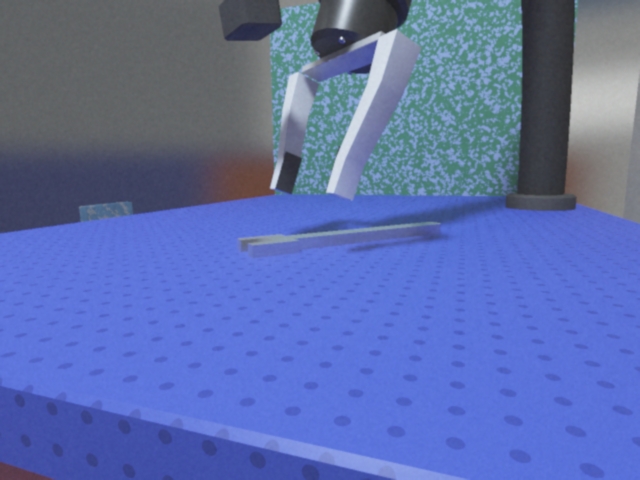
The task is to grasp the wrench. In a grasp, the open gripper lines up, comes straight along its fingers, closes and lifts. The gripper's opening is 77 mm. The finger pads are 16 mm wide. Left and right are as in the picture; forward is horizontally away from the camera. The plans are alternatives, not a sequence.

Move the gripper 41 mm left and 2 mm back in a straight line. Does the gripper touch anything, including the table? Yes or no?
No

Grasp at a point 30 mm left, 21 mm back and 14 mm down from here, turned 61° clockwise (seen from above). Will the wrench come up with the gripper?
No.

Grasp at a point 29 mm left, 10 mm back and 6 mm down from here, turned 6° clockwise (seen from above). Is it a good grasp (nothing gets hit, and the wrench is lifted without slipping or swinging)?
No.

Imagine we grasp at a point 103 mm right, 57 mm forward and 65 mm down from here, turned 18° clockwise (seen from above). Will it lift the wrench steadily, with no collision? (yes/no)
no

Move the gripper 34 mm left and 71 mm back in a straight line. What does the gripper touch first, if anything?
Nothing

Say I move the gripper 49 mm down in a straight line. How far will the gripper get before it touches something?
About 39 mm

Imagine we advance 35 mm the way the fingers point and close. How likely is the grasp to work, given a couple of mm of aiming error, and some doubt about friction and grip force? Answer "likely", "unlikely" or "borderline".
likely

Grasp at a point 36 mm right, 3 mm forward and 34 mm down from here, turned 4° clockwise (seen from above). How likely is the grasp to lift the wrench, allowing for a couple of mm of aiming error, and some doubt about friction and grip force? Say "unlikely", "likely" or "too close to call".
likely

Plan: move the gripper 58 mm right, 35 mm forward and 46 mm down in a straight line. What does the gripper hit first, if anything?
The table
